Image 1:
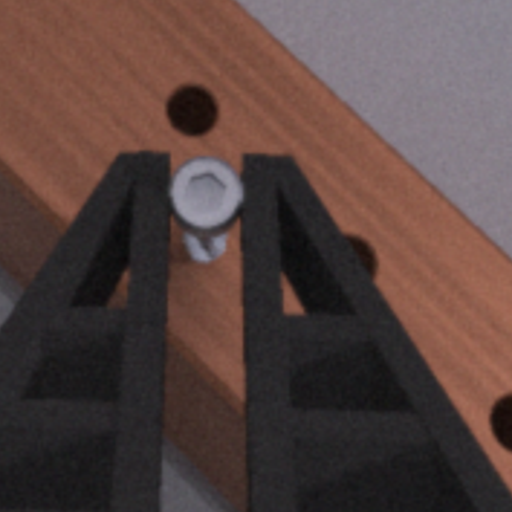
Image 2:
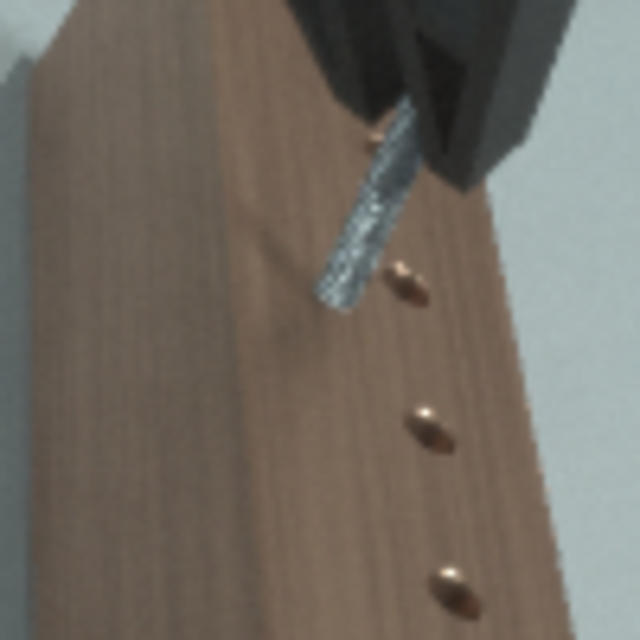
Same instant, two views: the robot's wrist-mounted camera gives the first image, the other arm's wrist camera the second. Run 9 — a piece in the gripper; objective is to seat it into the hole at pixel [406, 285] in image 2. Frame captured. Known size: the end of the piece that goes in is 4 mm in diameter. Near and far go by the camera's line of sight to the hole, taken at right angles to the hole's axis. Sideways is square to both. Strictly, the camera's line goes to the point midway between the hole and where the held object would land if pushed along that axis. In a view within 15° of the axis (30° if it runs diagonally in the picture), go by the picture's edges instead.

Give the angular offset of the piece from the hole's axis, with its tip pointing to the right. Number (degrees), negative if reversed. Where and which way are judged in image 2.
10
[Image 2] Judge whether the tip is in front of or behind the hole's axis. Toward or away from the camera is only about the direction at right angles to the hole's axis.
in front
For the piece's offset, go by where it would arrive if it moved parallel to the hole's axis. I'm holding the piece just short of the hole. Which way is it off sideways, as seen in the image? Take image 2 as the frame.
Left.
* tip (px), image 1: (205, 241)
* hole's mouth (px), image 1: (192, 109)
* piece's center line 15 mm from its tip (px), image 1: (205, 214)
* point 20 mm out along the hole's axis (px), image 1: (230, 50)
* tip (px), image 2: (335, 297)
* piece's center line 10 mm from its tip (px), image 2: (381, 198)
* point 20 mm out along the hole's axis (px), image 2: (536, 113)
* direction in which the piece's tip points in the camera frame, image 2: [-0.30, 0.79, 0.53]
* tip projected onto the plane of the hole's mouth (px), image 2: (326, 309)
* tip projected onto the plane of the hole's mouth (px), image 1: (202, 244)
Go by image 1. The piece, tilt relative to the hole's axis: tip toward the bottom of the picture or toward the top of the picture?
up
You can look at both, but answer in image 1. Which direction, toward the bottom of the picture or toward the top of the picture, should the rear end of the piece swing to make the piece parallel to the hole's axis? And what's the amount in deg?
3° up
